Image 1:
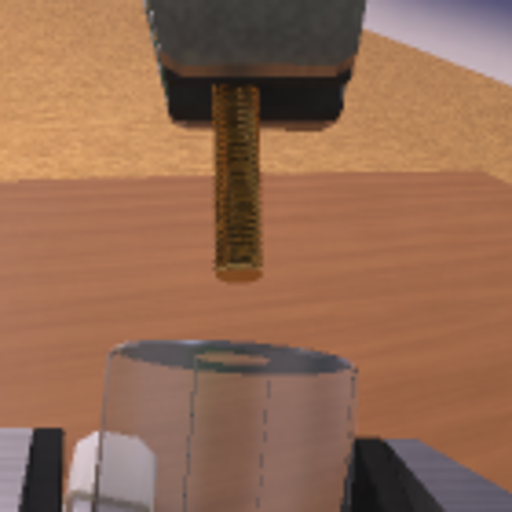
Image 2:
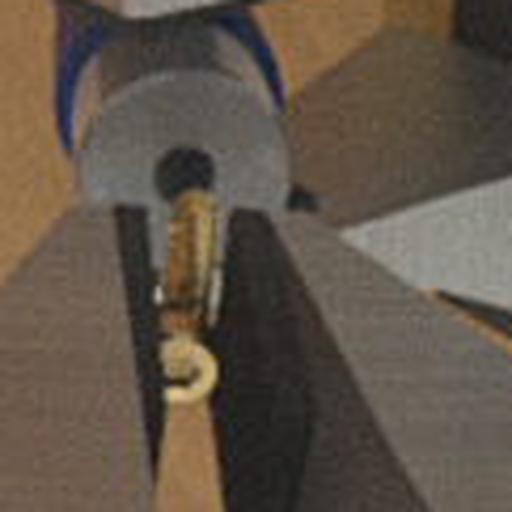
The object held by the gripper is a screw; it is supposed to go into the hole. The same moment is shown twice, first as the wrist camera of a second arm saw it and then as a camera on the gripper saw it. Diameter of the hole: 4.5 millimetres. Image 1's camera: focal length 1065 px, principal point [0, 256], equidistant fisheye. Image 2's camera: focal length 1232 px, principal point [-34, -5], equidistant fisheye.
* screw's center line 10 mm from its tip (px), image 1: [236, 128]
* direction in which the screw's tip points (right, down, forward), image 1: [-0.07, 0.93, -0.36]
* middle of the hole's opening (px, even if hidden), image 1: [233, 359]
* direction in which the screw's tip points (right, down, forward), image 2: [0.22, -0.34, 0.92]

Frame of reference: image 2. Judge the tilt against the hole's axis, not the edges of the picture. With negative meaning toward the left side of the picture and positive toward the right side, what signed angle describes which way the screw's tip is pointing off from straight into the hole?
+9°

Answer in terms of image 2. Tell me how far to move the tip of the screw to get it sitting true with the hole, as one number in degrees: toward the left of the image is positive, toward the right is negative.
9°
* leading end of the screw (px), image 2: [195, 209]
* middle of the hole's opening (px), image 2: [184, 176]

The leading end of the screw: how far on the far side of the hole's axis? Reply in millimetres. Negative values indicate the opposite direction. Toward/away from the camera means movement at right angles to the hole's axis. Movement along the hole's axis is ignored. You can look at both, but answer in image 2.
0.1
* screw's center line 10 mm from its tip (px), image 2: [186, 295]
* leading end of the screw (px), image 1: [238, 275]
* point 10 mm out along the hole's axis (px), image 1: [243, 196]
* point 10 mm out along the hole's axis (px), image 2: [199, 246]
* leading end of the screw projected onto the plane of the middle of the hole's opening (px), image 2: [188, 176]
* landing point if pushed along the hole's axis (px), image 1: [233, 358]

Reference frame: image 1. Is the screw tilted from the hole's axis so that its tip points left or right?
right
